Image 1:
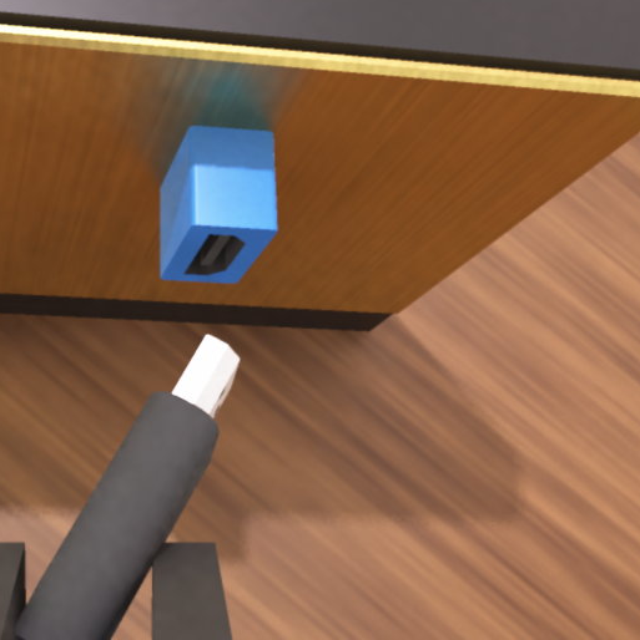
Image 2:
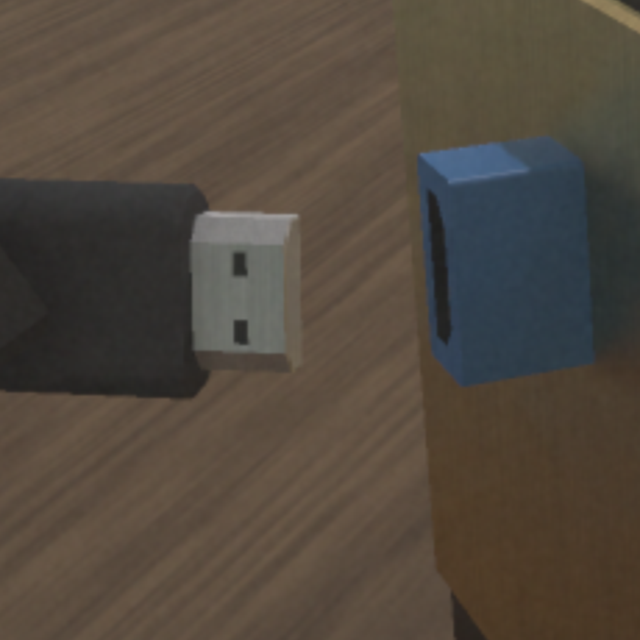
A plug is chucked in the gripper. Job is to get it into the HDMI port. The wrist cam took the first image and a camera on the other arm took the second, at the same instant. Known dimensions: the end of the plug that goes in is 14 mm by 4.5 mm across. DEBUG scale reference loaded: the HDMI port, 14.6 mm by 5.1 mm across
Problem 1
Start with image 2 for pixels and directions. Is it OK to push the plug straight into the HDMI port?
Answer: No. Swing the plug's back end 11° down in the image and 29° closer to the camera, pivoting on its tip. Roll it 10° clockwise, as seen from its back end. Then push it straight in.

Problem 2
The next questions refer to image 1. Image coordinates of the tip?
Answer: (219, 363)

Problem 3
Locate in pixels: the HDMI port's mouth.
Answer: (215, 256)

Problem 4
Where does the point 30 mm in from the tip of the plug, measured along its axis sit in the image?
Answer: (91, 584)

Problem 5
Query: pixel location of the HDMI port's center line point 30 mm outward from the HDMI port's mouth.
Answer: (221, 500)

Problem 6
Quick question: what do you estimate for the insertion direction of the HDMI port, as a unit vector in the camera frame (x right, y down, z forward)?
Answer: [0.00, -0.95, 0.32]

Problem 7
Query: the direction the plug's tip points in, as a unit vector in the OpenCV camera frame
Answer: [0.50, -0.78, 0.38]

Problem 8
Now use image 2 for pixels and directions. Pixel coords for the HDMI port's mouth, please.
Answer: (440, 270)

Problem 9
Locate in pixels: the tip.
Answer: (294, 295)

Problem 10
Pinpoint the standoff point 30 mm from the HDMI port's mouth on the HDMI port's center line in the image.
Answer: (110, 323)

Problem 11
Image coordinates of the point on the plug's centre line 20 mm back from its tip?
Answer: (80, 287)

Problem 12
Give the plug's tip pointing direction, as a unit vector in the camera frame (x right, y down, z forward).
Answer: [0.99, 0.03, -0.14]

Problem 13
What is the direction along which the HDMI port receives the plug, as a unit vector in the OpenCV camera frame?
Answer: [0.92, -0.16, 0.35]

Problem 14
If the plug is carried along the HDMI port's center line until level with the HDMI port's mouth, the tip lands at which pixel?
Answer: (440, 271)

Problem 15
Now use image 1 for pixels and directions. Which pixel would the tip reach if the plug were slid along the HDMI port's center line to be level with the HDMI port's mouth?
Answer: (216, 256)
